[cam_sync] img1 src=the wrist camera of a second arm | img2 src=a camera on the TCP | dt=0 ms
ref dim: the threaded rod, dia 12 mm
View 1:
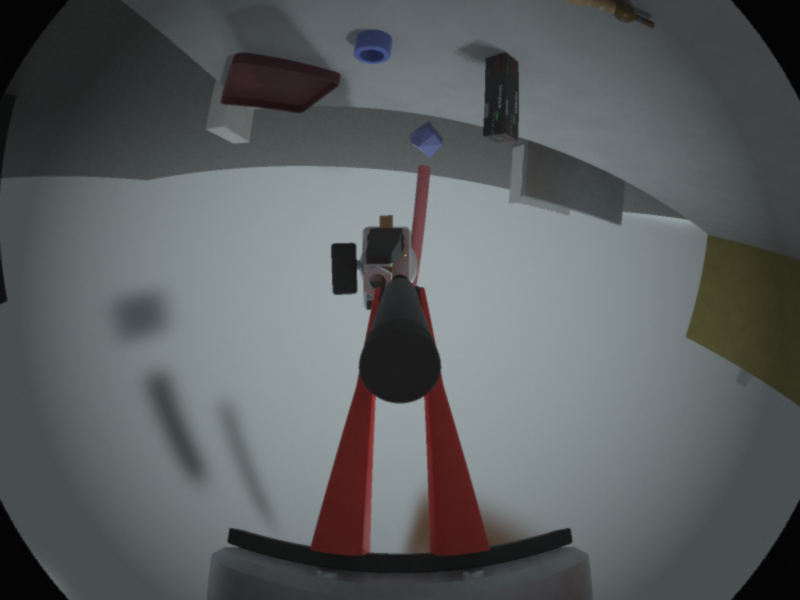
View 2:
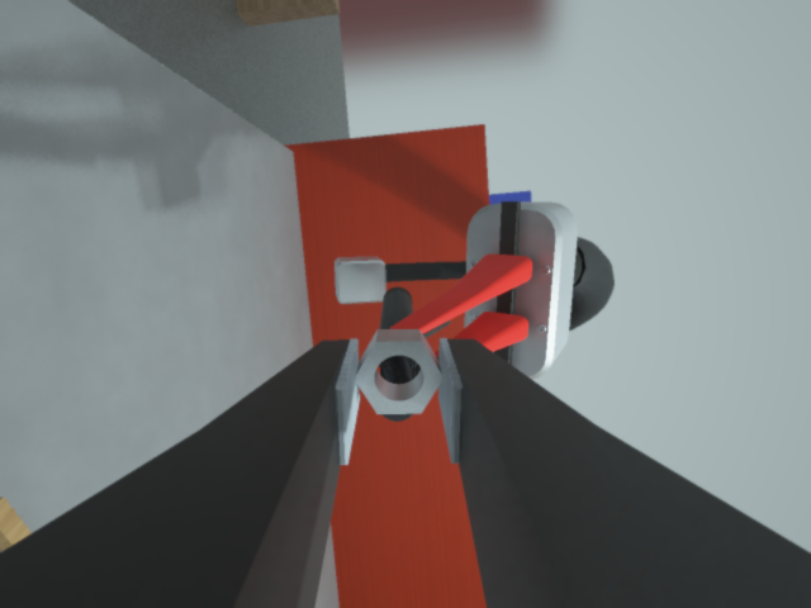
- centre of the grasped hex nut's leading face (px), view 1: (377, 282)
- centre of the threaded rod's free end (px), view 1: (400, 283)
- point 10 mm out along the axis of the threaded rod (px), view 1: (400, 281)
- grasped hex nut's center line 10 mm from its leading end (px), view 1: (378, 280)
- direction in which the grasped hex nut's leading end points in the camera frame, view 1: [0.00, 0.19, -0.98]
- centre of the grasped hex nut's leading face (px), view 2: (398, 363)
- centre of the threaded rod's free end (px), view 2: (397, 404)
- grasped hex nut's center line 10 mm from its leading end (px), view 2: (399, 378)
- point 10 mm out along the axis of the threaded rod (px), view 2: (397, 421)
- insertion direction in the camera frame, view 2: [-0.02, -0.24, 0.97]
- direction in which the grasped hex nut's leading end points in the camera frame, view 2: [-0.02, -0.24, 0.97]
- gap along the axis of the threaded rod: 6.4 mm
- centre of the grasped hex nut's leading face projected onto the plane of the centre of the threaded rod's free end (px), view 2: (398, 354)
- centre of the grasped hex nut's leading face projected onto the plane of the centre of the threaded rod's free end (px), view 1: (376, 284)

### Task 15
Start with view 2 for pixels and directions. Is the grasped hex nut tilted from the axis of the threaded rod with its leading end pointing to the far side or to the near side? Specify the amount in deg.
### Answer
0°
